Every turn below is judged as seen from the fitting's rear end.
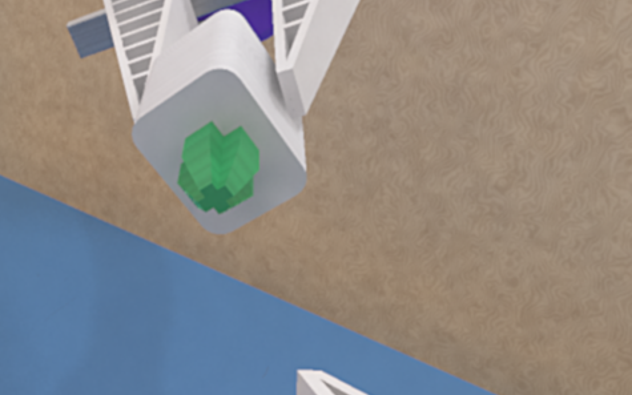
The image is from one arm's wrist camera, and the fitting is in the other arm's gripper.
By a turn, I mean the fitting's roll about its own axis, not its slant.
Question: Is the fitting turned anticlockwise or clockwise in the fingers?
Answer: Clockwise
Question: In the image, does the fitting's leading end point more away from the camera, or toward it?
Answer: Toward
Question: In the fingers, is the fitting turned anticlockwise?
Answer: No
